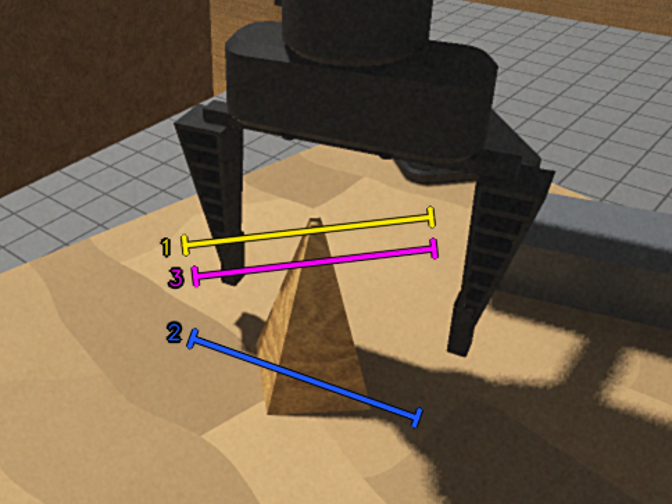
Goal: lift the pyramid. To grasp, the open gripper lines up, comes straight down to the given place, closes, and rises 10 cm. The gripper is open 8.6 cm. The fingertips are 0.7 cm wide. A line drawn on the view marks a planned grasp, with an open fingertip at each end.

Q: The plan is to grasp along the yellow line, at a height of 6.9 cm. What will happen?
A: It's held firmly, and lifts cleanly.
